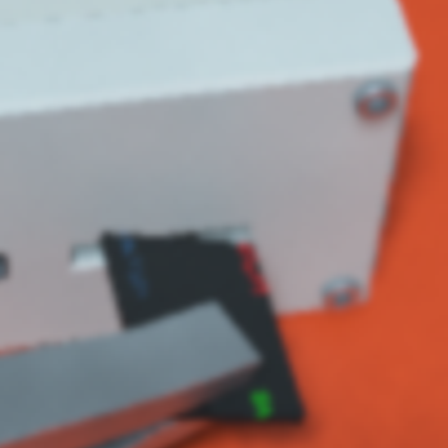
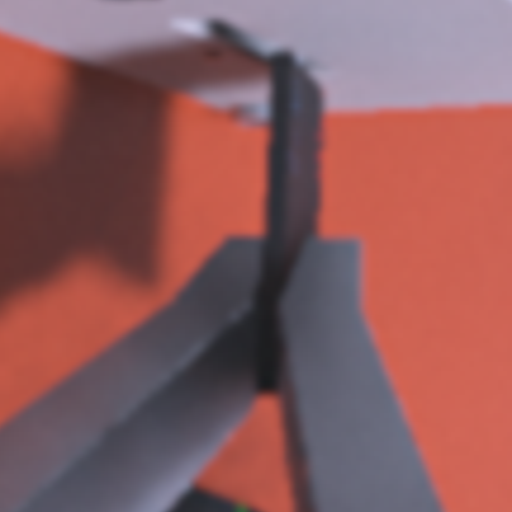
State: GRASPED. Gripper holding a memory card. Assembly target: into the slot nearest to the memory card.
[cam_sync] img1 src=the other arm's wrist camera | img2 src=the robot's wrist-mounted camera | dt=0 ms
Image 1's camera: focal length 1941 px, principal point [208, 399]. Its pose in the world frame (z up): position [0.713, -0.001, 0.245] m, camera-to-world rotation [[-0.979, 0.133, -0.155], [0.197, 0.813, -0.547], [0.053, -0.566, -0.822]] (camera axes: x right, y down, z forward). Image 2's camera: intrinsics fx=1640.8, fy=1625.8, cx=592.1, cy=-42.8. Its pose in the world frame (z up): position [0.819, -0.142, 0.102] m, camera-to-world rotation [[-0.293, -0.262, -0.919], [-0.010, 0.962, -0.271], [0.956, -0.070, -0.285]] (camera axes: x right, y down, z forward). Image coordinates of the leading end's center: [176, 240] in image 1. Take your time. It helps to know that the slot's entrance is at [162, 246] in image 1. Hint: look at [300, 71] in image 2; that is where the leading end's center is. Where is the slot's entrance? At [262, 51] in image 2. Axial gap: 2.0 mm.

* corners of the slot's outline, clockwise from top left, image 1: [75, 248], [249, 226], [247, 245], [75, 266]
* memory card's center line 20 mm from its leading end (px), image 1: [208, 349]
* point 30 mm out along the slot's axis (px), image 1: [202, 412]
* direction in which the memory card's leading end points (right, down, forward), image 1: [-0.23, -0.81, 0.54]
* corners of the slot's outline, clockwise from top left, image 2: [176, 23], [216, 21], [337, 75], [302, 76]
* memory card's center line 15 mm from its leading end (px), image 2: [294, 219]
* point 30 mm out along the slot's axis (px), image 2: [242, 351]
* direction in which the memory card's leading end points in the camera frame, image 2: [0.00, -0.97, 0.24]
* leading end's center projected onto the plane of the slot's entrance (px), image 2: [301, 52]
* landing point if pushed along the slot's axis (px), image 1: [174, 230]

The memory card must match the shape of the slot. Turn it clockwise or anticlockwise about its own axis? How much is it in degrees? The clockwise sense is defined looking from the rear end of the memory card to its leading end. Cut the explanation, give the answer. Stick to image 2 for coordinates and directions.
19° anticlockwise

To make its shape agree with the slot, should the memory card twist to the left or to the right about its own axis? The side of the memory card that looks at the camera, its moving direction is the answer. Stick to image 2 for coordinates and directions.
left

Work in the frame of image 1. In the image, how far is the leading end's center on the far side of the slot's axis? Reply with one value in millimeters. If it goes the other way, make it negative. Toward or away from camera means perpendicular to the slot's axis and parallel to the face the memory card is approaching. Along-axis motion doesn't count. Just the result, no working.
-3.2

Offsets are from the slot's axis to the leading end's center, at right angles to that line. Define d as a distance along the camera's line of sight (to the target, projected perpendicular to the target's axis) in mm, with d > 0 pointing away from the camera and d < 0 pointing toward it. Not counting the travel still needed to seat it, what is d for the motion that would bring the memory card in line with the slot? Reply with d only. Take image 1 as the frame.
3.2
